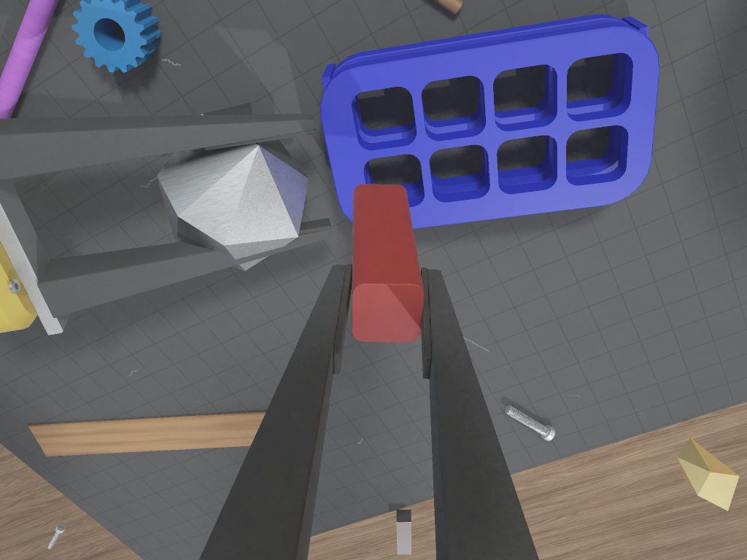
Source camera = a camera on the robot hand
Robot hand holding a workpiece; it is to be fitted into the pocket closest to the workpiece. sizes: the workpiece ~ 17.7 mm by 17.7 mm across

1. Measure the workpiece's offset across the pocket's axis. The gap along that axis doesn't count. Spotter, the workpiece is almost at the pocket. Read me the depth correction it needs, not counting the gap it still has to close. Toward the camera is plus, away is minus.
-2.3 mm
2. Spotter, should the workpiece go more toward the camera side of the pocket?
No
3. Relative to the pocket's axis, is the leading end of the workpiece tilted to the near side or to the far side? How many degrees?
Far side, 1 degree
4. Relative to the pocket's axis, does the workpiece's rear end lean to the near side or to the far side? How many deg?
Near side, 1 degree
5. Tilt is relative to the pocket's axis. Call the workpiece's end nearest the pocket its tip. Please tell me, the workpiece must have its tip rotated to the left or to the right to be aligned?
To the right.
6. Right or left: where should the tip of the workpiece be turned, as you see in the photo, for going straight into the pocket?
right
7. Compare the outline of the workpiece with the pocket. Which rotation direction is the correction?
Counterclockwise
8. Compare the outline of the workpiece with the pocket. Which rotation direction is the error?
Clockwise
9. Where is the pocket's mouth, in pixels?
(394, 183)
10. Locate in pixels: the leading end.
(379, 208)
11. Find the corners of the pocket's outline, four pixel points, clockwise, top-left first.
(361, 160), (419, 152), (426, 205), (370, 212)
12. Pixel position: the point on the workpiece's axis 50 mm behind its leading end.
(385, 289)
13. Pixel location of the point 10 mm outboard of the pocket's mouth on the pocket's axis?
(393, 194)
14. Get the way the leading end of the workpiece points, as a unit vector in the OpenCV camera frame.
[-0.02, -0.53, 0.85]
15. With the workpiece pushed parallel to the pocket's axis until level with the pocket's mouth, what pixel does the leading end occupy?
(382, 176)
